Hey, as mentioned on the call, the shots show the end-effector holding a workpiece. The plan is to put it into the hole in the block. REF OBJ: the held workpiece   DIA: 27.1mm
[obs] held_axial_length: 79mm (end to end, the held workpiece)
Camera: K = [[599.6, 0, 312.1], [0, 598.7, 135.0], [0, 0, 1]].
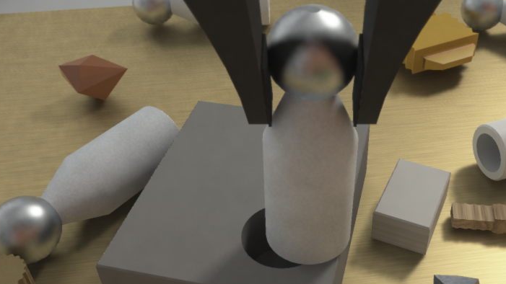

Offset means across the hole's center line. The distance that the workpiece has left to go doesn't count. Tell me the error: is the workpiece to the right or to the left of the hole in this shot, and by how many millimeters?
To the right, 7.9 millimeters

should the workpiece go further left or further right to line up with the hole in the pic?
further left

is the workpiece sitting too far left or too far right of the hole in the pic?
too far right
